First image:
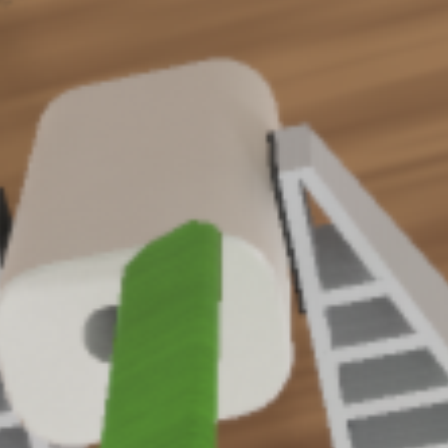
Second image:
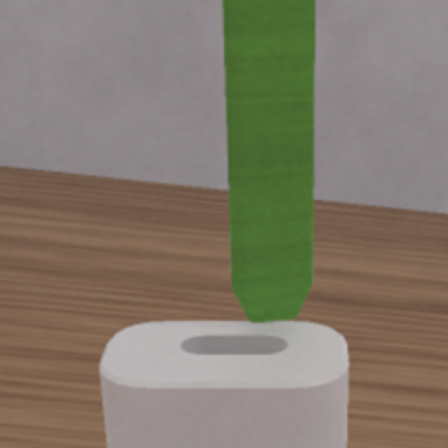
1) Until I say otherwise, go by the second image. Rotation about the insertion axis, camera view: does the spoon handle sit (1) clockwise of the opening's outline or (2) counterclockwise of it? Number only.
2

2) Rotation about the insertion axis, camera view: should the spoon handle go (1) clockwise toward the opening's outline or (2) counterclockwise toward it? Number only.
1

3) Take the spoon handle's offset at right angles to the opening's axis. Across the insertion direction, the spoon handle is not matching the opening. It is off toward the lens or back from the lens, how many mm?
Back from the lens, 7.4 mm.

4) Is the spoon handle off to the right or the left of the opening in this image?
The right
